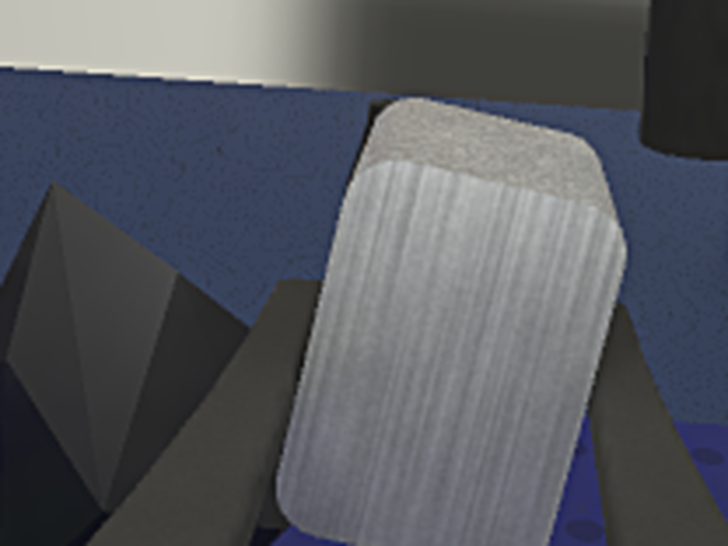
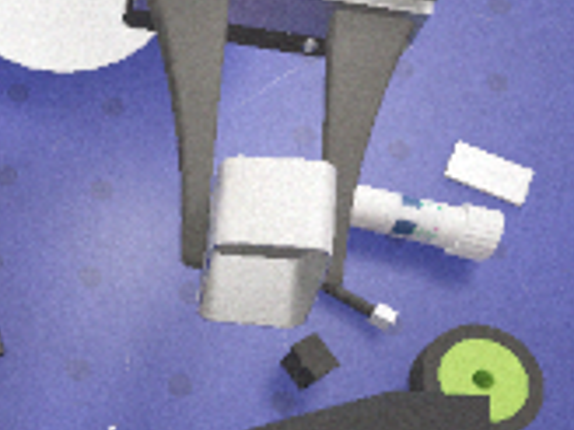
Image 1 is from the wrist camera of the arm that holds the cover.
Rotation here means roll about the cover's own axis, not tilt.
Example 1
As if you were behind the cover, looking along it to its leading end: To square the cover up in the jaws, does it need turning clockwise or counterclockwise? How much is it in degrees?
10° counterclockwise
